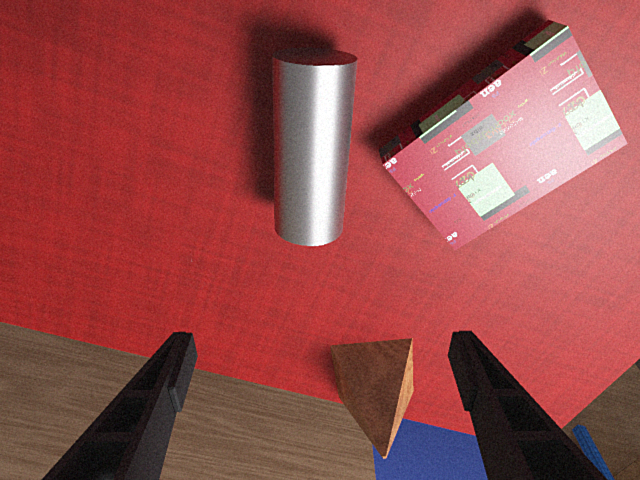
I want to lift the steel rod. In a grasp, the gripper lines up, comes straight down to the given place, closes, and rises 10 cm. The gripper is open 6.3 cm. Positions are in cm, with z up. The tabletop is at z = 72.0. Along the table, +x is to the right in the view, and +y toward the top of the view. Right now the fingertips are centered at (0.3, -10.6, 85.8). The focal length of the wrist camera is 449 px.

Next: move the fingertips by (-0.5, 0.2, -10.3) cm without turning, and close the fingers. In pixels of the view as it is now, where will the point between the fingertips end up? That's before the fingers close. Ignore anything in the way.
(310, 164)

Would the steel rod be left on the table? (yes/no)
yes

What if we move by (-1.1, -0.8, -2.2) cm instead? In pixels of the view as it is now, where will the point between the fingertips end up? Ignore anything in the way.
(284, 307)

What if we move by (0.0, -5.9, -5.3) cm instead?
(321, 349)

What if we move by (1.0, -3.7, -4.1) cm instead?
(349, 332)

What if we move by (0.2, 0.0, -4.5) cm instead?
(327, 243)

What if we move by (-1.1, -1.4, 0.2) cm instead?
(279, 386)

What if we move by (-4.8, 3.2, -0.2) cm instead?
(96, 230)

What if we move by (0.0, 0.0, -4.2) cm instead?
(322, 247)

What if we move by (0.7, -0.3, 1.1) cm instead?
(354, 388)
